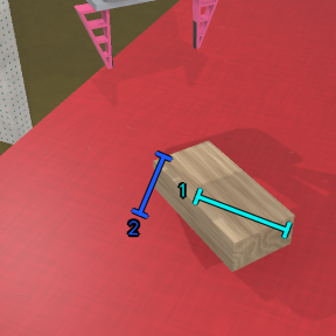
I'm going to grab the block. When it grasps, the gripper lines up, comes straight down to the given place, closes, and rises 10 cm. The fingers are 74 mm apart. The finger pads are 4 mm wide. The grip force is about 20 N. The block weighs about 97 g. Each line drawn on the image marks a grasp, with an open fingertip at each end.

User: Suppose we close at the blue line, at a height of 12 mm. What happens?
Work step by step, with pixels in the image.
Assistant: Open fingertips: (139, 213) and (163, 156)
Way in: clear.
The fingers overlap it by 16 mm from their tips.
They meet a corner or a slope.
That's too steep for friction to hold.
Answer: It slips out as the fingers close.
